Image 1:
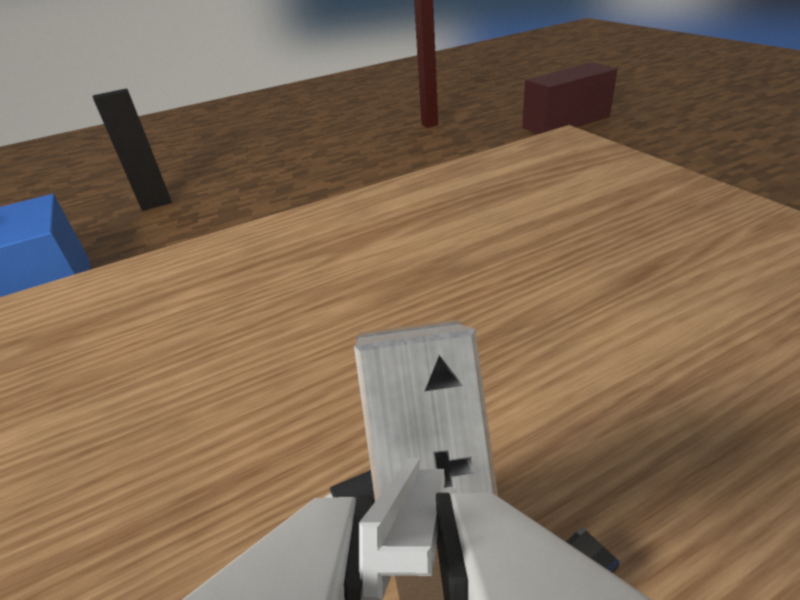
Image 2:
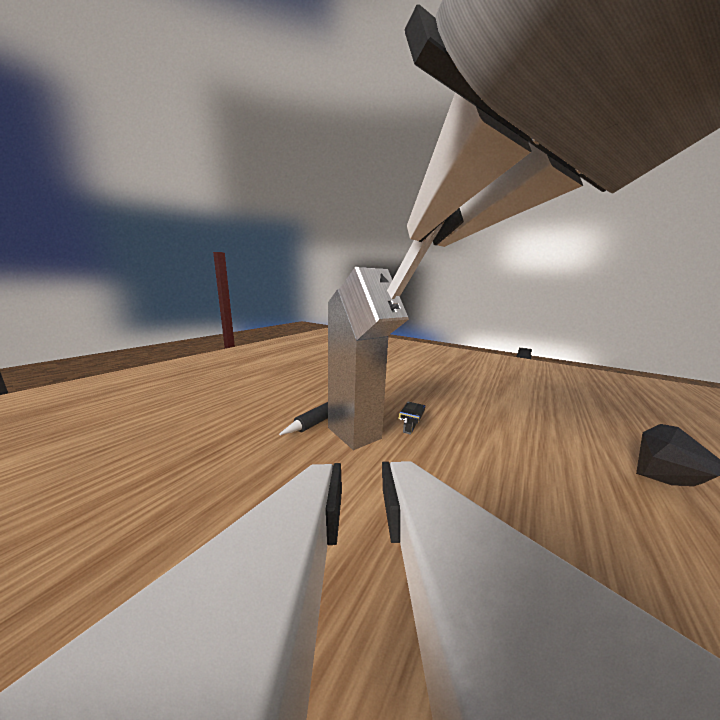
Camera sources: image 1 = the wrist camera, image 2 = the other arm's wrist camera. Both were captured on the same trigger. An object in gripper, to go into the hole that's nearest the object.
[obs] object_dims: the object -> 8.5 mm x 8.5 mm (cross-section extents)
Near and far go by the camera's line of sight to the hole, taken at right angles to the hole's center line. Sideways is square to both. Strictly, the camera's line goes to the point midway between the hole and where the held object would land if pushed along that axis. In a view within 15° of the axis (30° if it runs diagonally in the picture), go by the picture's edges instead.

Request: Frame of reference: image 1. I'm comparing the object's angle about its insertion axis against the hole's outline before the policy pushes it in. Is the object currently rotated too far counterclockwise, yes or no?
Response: No.

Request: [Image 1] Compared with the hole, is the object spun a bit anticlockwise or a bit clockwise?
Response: clockwise

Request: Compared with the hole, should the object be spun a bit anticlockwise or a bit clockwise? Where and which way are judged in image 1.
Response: anticlockwise

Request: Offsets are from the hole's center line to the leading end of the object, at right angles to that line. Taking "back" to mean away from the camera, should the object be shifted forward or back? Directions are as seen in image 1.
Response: back

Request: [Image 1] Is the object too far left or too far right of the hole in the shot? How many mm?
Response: Left, 7.3 mm

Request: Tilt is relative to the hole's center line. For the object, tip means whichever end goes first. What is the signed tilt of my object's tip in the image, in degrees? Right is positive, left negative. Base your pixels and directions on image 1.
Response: 4°

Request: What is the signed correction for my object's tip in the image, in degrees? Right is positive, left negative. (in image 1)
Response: -4°

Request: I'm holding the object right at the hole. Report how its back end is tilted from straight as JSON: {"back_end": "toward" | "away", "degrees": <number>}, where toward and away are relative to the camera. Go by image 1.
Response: {"back_end": "toward", "degrees": 13}
